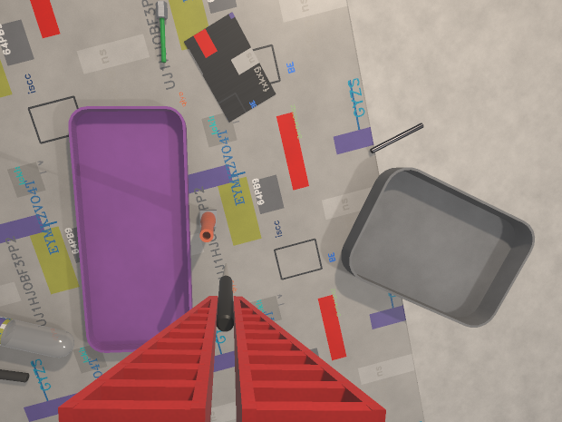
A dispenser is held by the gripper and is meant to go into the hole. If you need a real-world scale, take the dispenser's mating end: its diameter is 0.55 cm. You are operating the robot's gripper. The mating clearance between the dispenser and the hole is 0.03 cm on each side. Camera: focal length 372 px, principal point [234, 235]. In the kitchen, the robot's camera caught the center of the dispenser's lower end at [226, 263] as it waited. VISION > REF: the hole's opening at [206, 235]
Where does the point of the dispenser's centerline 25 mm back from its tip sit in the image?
[226, 273]

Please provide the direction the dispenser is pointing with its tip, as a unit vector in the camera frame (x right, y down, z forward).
[-0.02, -0.16, 0.99]

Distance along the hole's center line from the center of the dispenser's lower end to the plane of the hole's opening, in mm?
Unclear from nearly end-on: about 0 to 27 mm. A look from the side would help.

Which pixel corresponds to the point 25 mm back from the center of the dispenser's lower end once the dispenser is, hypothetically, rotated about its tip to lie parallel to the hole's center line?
[227, 273]

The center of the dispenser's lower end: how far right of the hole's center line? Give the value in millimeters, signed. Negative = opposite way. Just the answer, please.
13.9

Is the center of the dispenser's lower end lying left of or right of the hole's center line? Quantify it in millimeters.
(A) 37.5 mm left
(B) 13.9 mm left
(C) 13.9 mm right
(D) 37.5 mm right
C

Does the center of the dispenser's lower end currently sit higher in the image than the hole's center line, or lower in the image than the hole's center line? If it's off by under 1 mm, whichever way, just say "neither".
Lower

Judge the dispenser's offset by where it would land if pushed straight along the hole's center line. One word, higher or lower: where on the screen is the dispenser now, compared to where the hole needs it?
lower

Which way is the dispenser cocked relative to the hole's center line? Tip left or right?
Right

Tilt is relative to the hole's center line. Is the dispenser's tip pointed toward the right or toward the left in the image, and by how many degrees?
Toward the right, 2°

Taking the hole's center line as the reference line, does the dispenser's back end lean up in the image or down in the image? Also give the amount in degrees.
0°
